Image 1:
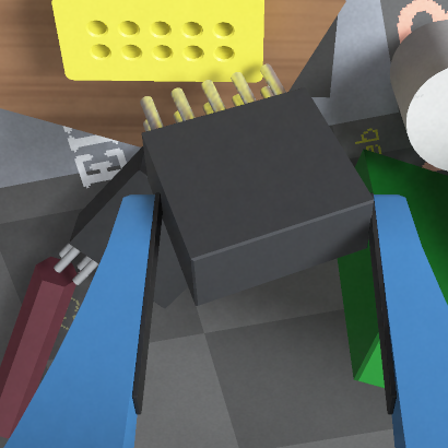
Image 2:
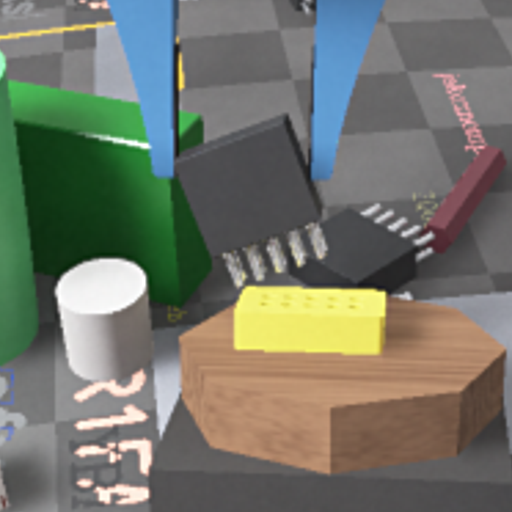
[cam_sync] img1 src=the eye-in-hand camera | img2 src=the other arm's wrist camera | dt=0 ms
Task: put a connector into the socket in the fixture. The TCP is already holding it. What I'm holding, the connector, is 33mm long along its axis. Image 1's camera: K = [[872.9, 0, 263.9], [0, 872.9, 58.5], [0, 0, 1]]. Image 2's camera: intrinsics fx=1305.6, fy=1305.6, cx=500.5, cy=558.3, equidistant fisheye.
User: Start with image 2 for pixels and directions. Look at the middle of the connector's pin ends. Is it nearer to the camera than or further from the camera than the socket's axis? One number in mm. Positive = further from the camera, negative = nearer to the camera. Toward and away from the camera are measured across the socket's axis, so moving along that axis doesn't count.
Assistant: 7.3
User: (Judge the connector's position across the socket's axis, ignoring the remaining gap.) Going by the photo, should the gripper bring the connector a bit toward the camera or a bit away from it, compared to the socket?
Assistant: A bit toward the camera, 7.3 mm.
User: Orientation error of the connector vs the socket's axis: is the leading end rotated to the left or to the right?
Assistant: Right
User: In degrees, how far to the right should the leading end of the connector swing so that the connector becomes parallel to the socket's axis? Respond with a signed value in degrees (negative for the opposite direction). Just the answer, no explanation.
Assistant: -21
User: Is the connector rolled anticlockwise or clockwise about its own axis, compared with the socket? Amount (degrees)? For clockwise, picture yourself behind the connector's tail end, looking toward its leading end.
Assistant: Anticlockwise, 1 degree
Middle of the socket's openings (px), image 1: [161, 41]
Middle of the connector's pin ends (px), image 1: [207, 95]
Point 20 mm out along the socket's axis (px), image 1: [149, 132]
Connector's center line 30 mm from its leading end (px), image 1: [276, 236]
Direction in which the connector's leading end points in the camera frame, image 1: [-0.37, -0.63, 0.69]
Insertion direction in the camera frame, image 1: [0.00, -0.68, 0.73]
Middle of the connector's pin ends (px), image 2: [282, 267]
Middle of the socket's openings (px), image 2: [312, 301]
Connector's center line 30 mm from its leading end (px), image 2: [235, 149]
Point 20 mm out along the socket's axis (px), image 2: [313, 216]
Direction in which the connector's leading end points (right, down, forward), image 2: [0.30, 0.81, 0.50]
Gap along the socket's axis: 5.7 mm
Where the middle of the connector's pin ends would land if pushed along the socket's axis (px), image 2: [281, 290]
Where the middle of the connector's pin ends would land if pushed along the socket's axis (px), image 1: [209, 71]
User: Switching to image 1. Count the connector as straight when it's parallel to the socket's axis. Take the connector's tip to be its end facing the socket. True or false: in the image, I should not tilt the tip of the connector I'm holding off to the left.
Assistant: True
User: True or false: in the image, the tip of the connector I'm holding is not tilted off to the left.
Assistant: False
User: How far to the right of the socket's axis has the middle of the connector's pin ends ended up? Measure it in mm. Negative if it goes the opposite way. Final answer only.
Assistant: 8.4
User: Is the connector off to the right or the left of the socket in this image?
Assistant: The right
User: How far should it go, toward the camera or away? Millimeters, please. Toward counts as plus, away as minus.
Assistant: +5.7 mm
